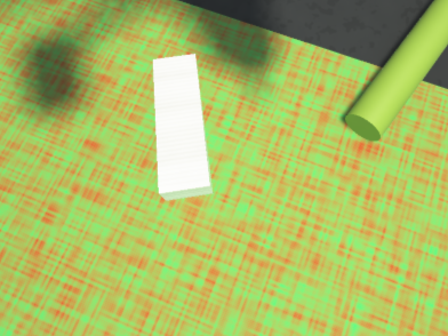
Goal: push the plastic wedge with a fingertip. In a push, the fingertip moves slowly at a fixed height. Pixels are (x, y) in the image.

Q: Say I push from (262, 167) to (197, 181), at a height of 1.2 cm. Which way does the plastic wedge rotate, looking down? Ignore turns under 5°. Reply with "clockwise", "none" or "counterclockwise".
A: clockwise
